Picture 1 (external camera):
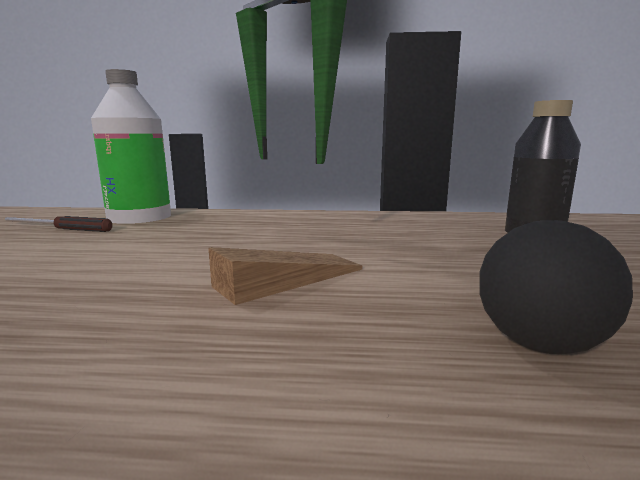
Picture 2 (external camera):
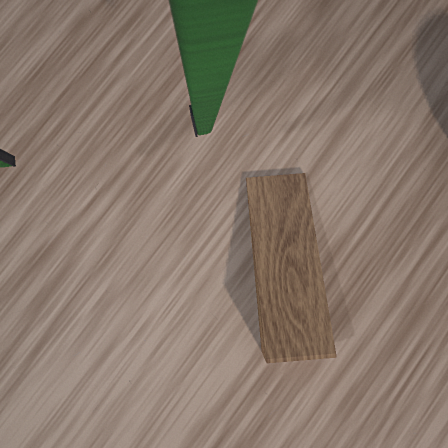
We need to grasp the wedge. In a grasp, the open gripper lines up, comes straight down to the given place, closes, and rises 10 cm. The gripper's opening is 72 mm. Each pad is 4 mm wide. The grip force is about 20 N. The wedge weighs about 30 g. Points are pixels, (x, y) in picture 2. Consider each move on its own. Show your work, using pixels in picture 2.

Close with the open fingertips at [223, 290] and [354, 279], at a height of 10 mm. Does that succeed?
Way in: clear.
The fingers overlap it by 9 mm from their tips.
Width at the pads: 34 mm
Once gripped, the pads press on it head-on.
Weight: about 30 g
Center of mass: [288, 284], 1 mm horizontally from the middle of where it's gripped
The pads can hold that.
Answer: Yes.

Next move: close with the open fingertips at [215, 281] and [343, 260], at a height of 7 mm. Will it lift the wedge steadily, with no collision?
Way in: clear.
The fingers overlap it by 10 mm from their tips.
Width at the pads: 34 mm
Once gripped, the pads press on it head-on.
Weight: about 30 g
Center of mass: [288, 284], 8 mm horizontally from the middle of where it's gripped
The pads can hold that.
Answer: Yes.
